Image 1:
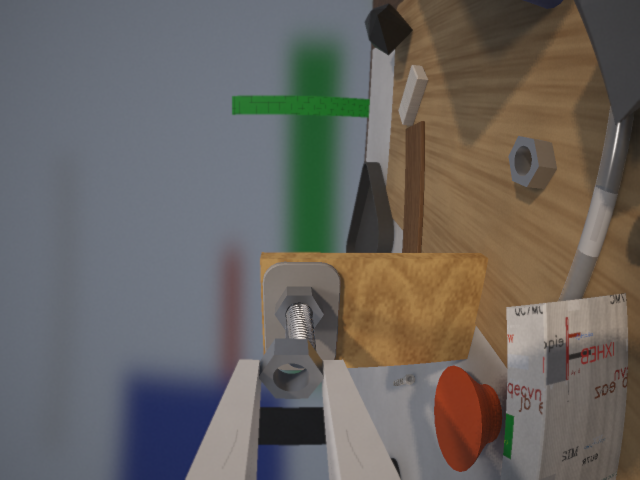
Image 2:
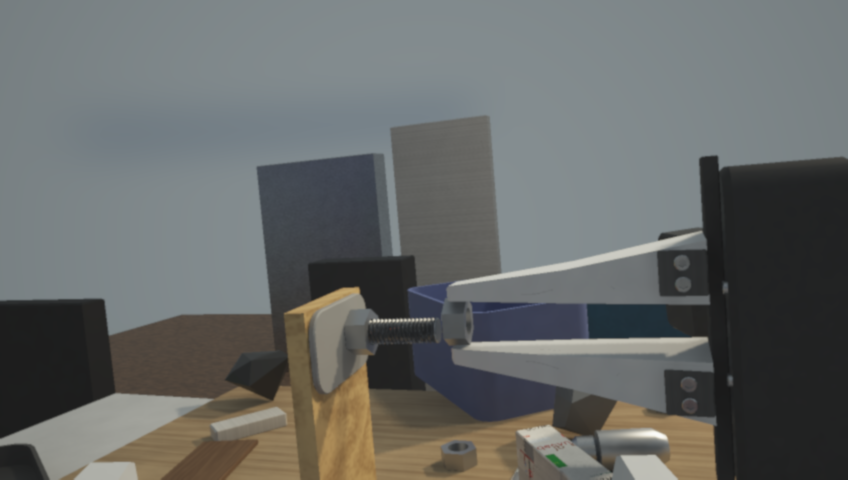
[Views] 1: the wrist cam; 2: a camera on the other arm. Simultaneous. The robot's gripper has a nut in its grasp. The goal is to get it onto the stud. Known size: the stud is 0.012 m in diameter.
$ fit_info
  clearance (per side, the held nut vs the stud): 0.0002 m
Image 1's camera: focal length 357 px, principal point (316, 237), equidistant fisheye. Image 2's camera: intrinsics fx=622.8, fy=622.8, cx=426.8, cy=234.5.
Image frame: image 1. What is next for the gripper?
Shift the nut 3.6 mm right and 1.3 mm farther from the camera. Then push it straight on.
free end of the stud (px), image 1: (301, 356)
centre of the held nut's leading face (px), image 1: (291, 360)
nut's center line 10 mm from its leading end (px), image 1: (291, 377)
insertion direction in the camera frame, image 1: [-0.06, -0.28, 0.96]
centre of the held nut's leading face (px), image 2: (446, 321)
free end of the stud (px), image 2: (438, 330)
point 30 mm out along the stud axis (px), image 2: (503, 328)
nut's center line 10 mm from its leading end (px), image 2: (468, 321)
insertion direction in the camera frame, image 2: [-0.96, 0.06, 0.26]
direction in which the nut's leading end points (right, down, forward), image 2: [-0.96, 0.06, 0.26]
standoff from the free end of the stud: 3.8 mm
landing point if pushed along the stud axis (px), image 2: (438, 322)
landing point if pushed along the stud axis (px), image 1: (291, 354)
